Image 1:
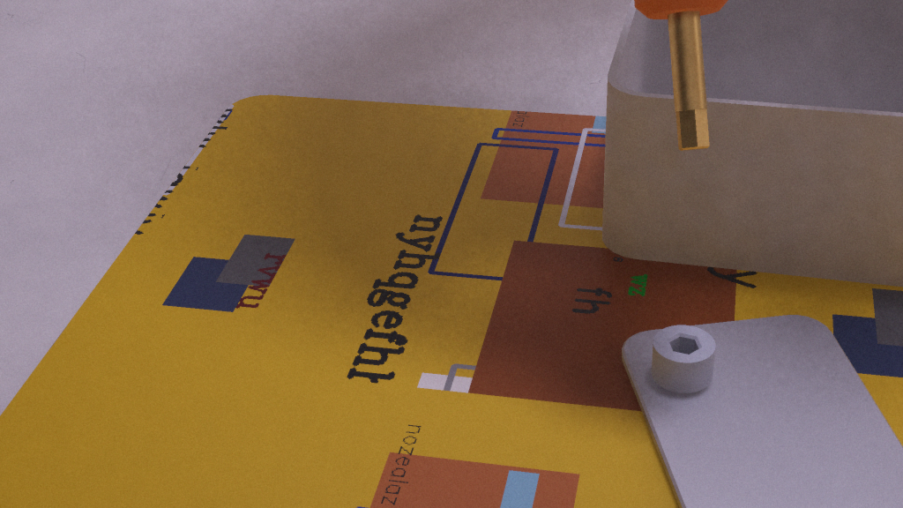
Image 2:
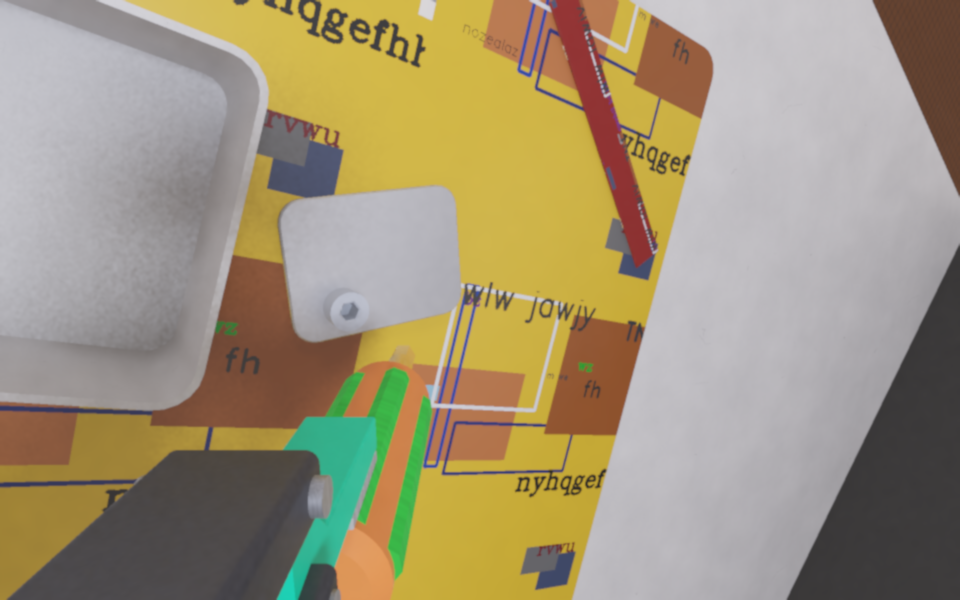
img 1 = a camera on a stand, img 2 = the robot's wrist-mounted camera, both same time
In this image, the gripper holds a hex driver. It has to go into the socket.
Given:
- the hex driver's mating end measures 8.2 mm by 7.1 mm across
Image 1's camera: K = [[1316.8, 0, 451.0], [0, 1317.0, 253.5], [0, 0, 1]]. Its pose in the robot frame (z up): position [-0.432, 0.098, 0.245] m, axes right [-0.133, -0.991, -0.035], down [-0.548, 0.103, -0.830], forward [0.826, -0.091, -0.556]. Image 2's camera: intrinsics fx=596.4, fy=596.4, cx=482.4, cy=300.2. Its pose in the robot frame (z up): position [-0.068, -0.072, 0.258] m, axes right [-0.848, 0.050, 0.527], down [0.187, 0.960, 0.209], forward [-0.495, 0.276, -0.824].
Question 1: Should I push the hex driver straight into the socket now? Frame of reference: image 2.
Not yet. Swing the hex driver's tail end 32° to the right, pivoting on its tip. Turn it 3° anticlockwise, as seen from its tail end. Move the hex driver 2 mm to the right and 1 mm toward the top of the picture. Then guide it straight in.

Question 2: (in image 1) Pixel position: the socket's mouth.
(684, 343)

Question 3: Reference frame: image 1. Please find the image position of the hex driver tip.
(694, 149)

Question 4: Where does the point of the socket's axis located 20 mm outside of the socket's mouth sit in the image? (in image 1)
(688, 285)

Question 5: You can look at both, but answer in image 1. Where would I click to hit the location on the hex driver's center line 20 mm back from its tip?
(688, 72)

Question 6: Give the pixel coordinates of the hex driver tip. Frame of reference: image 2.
(403, 354)

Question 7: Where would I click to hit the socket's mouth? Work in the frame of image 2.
(350, 312)

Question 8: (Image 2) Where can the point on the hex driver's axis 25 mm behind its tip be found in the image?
(393, 383)

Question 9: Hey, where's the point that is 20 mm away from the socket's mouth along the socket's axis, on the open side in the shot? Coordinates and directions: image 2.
(367, 323)

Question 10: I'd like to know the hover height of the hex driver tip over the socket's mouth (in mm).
62 mm

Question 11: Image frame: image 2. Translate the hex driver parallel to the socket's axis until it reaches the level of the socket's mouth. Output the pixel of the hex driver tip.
(344, 314)

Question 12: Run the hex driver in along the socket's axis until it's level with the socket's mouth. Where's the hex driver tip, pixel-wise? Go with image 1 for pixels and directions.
(679, 338)
